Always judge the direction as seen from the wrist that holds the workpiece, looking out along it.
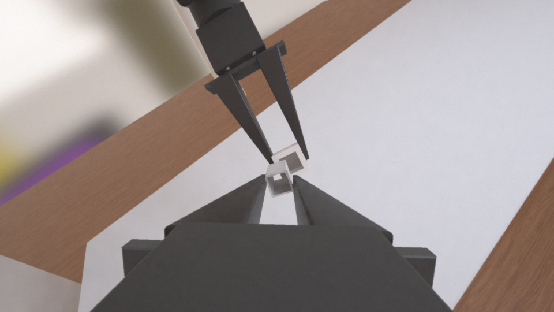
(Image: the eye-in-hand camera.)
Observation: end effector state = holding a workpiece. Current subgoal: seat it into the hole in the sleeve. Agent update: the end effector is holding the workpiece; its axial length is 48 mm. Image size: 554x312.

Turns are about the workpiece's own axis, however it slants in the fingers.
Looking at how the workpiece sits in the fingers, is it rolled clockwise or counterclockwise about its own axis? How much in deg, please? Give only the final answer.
19° counterclockwise
